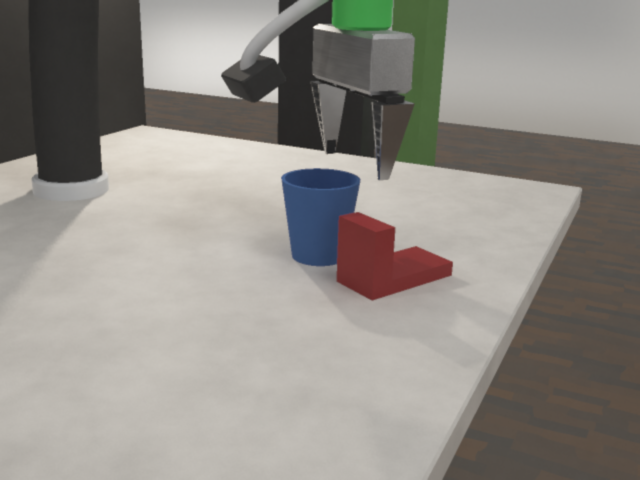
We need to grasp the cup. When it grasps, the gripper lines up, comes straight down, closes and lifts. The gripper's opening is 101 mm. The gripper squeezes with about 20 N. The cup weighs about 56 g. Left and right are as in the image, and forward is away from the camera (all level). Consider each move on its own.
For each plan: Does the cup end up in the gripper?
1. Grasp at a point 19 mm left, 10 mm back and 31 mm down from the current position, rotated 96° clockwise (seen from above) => No.
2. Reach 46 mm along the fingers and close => No.
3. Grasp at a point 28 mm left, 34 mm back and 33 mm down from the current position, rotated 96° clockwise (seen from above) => Yes.
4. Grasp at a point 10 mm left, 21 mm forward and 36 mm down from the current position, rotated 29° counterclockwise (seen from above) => No.
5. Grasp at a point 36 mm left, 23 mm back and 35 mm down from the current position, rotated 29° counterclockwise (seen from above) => Yes.
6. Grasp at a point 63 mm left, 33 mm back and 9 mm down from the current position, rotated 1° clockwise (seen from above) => No.
